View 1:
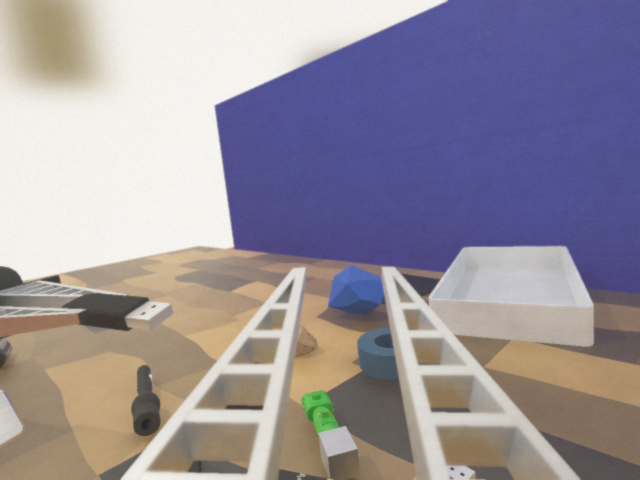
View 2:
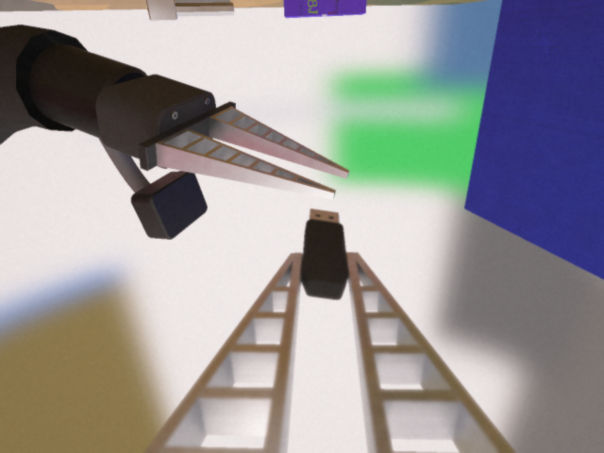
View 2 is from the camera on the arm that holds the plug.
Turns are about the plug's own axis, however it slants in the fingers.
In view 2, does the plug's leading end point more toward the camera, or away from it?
away
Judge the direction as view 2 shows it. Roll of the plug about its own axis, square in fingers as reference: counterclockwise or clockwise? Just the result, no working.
clockwise
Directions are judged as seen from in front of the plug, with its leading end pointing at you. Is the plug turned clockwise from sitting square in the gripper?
no
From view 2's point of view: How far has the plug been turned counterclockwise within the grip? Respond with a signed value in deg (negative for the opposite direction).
-11
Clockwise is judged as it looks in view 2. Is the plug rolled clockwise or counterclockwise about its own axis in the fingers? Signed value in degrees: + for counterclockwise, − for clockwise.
-11
